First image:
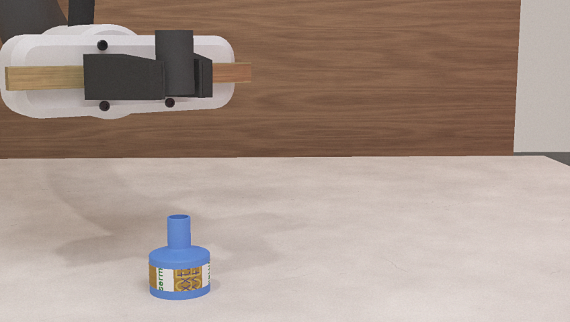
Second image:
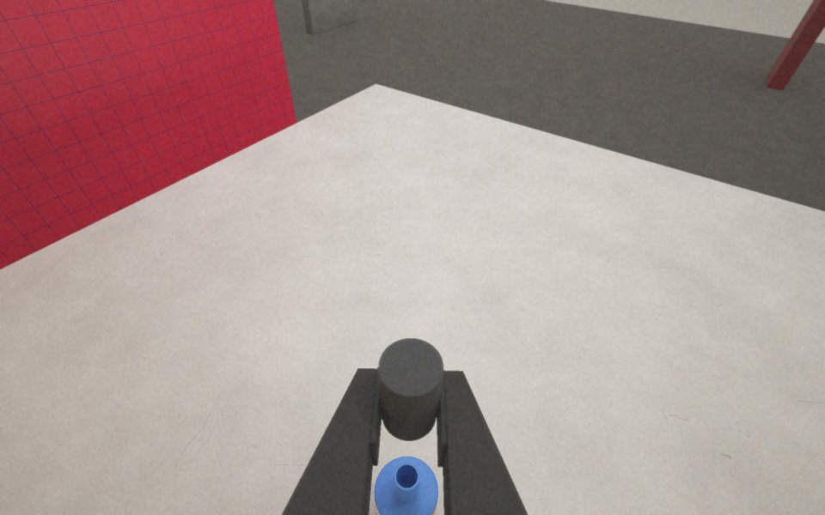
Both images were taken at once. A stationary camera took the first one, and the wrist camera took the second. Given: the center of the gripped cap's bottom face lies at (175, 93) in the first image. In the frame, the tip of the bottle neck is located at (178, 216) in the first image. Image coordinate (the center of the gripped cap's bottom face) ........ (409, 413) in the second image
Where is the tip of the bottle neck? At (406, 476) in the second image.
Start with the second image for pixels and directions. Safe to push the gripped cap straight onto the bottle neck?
Yes. It's lined up and straight, so push it straight on.
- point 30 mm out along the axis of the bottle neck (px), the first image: (177, 151)
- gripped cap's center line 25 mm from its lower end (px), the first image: (174, 36)
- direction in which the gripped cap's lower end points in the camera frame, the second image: [-0.03, 0.71, 0.70]
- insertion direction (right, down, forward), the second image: [-0.03, 0.72, 0.70]
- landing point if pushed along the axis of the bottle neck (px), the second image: (407, 476)
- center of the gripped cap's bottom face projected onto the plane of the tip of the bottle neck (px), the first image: (178, 216)
